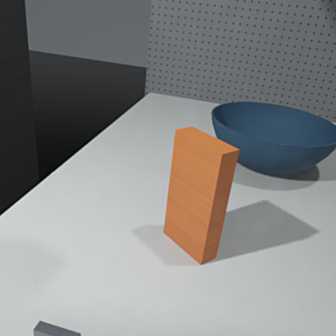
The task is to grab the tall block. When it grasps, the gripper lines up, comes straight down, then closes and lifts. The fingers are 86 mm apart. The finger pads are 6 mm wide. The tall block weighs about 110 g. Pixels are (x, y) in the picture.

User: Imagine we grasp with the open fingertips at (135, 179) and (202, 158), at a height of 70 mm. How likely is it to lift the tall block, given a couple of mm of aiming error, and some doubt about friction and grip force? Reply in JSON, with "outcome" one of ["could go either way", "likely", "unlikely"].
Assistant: {"outcome": "could go either way"}
